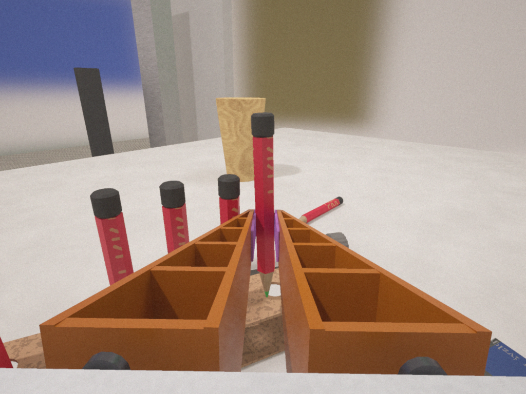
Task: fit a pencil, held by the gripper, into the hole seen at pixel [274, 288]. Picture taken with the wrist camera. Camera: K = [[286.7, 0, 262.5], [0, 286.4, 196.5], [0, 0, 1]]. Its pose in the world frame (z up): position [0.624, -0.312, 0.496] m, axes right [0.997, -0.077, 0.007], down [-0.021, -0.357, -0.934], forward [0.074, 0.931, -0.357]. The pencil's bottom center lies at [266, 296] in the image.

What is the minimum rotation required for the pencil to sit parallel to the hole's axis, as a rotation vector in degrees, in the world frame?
[0, 2, 0]
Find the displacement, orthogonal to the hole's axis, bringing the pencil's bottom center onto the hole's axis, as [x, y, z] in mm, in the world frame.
[5.2, 8.5, 0.0]
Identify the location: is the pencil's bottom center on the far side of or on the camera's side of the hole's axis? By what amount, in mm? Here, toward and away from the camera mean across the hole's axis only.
Camera's side, 9.1 mm
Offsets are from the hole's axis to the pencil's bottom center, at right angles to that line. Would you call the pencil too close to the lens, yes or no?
Yes
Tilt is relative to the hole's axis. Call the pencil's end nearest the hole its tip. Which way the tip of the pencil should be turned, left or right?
It should be turned to the left.
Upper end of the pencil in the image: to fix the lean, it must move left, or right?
right
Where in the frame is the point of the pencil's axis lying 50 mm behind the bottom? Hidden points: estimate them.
[264, 214]
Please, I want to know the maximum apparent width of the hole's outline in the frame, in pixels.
22 px
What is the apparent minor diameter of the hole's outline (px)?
14 px
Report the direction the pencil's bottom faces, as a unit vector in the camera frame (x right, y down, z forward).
[0.02, 0.93, 0.36]
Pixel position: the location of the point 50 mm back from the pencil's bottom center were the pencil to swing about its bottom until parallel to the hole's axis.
[268, 214]
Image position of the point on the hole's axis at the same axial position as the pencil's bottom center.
[274, 286]
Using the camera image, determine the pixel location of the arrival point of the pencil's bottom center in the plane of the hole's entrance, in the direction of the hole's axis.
[266, 299]
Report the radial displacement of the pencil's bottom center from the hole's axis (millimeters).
10.0 mm
